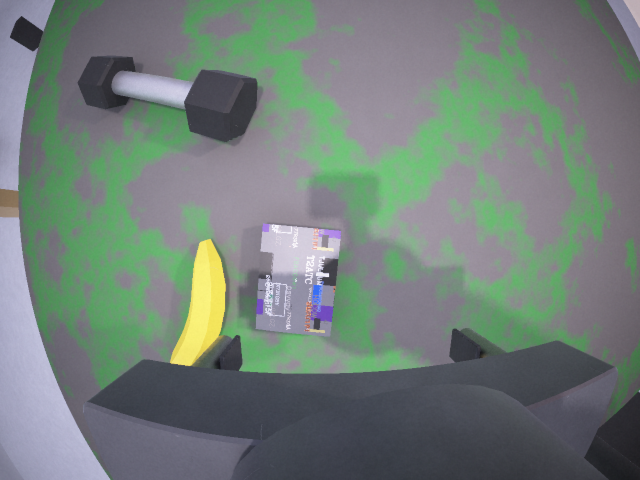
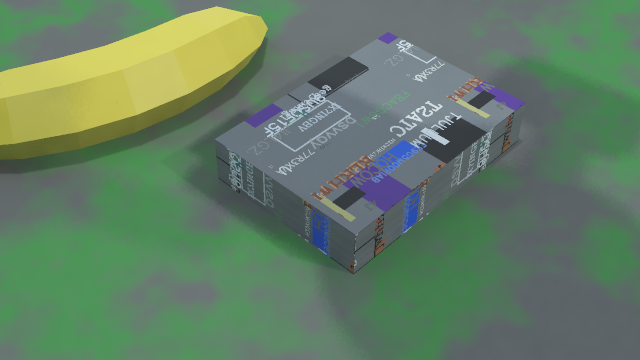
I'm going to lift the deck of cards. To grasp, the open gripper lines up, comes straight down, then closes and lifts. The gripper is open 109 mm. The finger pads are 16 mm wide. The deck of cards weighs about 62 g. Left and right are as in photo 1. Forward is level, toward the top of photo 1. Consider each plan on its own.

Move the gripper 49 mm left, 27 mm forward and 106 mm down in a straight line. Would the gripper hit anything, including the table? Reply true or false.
true

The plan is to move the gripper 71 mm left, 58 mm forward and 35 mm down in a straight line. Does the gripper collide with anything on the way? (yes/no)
no

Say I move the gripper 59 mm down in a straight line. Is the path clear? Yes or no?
Yes

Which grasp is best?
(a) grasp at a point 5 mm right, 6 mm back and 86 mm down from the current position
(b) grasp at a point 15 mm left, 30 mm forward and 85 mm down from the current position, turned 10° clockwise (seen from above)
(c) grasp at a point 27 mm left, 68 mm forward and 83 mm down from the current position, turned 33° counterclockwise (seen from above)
(b)

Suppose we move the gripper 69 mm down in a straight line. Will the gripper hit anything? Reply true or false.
false

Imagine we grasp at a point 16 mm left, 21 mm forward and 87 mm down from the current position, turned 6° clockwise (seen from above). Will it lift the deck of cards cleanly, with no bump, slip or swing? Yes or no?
Yes
